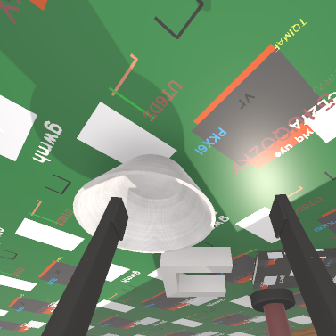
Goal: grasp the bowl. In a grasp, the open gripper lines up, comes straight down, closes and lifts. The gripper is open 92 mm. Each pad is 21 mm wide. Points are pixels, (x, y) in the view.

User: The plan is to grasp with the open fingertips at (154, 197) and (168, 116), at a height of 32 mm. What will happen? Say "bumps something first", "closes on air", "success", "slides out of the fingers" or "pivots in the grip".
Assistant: pivots in the grip
